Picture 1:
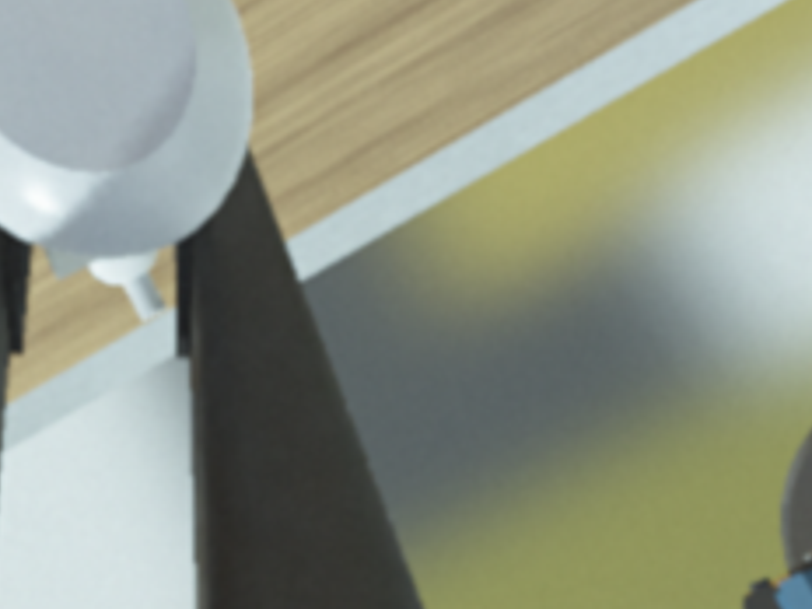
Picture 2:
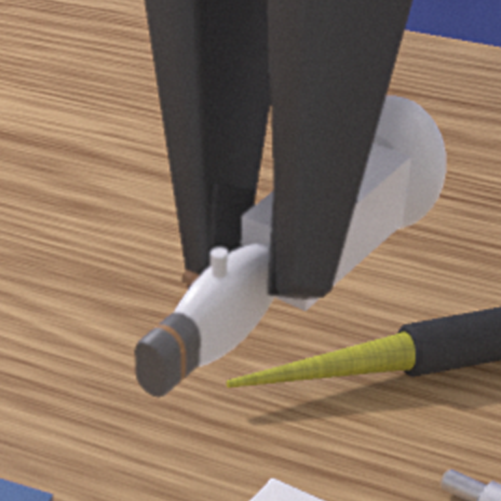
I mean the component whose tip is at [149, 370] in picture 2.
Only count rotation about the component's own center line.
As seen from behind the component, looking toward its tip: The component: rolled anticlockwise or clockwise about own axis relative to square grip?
Anticlockwise

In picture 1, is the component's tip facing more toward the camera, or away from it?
Away

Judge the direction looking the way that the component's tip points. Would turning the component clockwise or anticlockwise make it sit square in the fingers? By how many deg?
Clockwise, 28 deg

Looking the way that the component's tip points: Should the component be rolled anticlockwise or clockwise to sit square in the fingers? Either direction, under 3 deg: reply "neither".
Clockwise
